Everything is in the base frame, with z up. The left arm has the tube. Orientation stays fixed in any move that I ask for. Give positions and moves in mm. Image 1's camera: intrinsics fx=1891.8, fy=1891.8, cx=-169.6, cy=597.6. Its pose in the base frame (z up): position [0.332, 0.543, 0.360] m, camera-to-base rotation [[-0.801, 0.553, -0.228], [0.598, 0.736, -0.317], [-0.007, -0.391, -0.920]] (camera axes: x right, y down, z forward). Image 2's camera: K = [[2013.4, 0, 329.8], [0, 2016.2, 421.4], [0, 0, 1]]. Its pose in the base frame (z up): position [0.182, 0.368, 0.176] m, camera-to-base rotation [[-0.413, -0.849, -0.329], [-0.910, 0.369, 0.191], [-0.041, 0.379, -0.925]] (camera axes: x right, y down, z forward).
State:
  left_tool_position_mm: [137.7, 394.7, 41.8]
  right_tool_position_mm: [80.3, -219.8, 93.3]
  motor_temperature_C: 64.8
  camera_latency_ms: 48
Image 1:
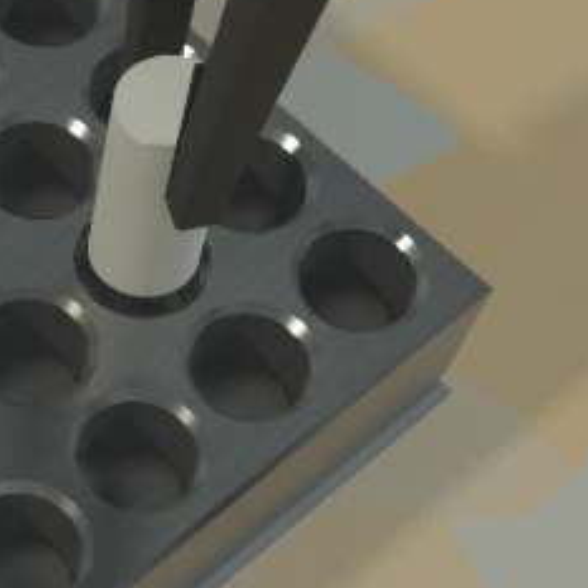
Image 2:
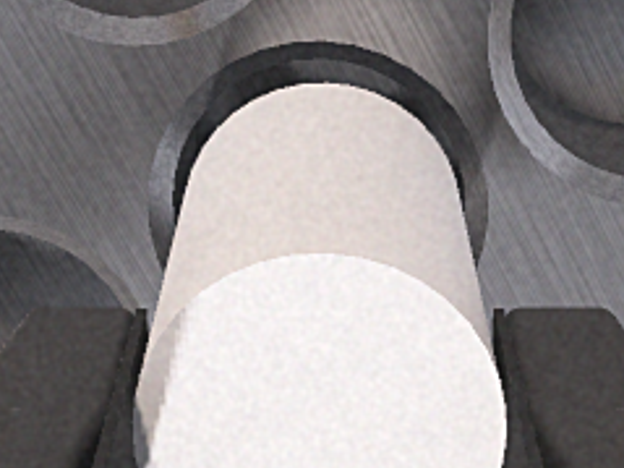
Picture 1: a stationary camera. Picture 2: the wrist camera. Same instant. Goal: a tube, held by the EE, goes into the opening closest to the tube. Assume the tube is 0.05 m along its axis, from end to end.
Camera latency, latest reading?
48 ms

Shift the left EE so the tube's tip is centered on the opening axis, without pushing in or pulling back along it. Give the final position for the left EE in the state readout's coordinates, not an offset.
[137.9, 395.2, 41.8]
